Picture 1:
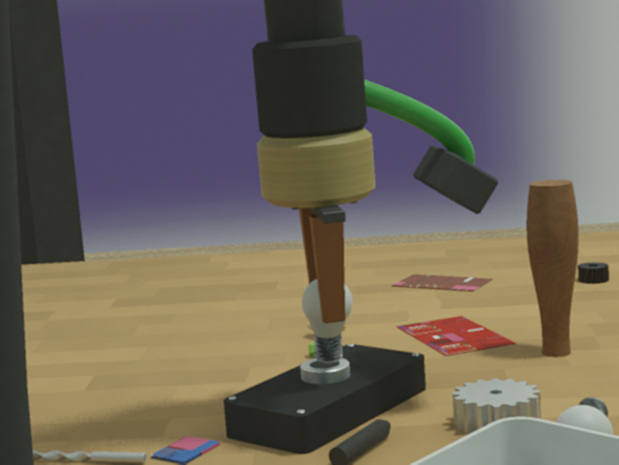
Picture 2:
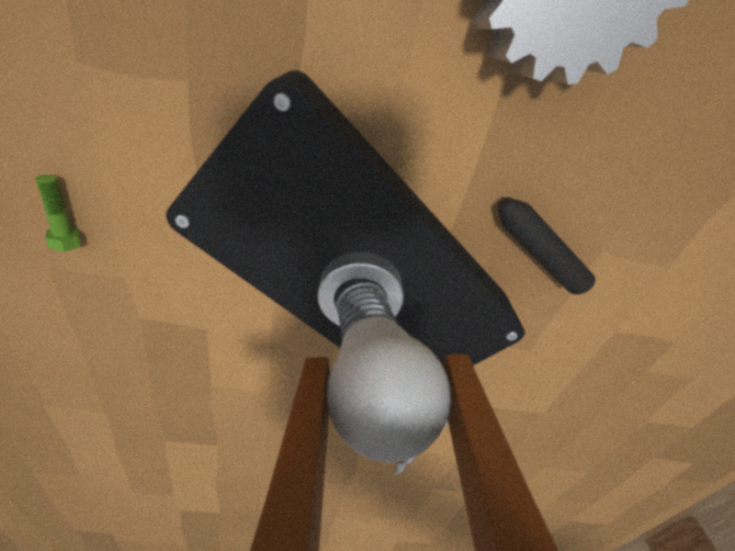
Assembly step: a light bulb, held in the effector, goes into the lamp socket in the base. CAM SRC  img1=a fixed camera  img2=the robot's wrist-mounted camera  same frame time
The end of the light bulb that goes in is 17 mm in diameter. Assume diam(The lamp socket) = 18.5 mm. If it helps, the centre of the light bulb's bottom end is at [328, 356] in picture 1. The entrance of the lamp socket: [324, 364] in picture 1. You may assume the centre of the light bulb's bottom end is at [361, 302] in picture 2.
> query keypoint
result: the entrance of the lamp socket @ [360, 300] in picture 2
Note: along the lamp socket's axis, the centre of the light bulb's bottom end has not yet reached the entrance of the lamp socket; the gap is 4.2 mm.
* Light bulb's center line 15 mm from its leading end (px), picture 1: [327, 334]
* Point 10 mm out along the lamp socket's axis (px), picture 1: [323, 347]
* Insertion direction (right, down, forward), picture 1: [0.07, 0.98, 0.18]
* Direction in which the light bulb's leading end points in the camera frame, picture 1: [0.03, 0.93, 0.37]
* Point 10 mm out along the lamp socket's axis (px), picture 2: [359, 320]
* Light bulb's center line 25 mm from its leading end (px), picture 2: [378, 360]
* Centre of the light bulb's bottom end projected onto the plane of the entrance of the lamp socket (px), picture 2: [361, 294]
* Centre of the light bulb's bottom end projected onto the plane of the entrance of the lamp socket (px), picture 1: [329, 363]
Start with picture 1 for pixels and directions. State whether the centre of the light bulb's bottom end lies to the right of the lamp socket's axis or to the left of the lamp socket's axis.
Right
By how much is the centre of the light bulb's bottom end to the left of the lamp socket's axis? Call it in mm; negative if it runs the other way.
-2.6
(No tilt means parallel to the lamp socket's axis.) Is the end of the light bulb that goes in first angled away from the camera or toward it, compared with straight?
away
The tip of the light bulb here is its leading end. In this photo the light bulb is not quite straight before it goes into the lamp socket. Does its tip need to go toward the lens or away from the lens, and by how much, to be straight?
Toward the lens, 11.1°
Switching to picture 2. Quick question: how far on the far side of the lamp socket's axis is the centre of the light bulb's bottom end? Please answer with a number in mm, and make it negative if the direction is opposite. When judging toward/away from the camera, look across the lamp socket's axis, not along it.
-2.5
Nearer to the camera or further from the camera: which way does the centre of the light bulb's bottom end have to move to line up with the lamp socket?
Further
